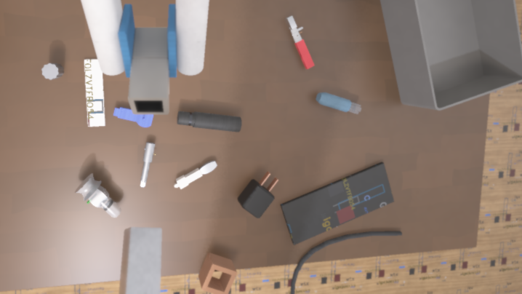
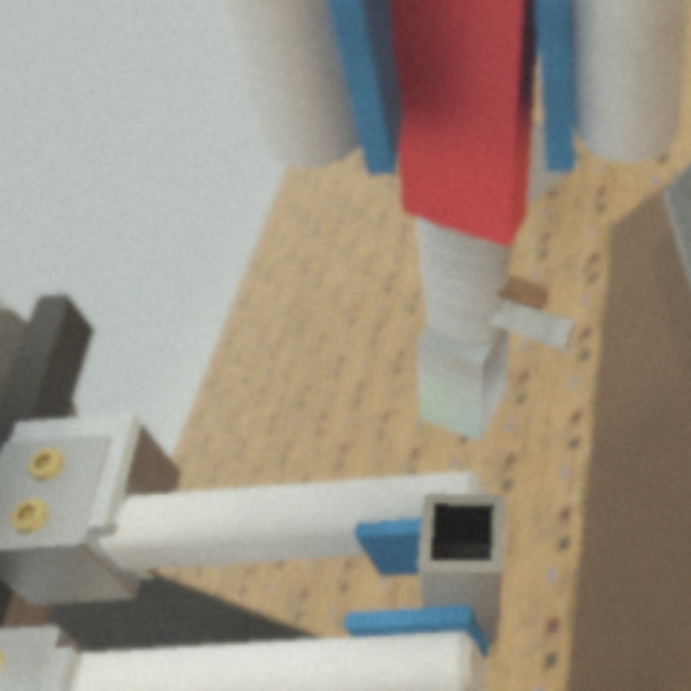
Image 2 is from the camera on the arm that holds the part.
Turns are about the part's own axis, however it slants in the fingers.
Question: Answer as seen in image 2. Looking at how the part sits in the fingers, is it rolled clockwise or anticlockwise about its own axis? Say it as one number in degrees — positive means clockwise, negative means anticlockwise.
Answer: 20.6
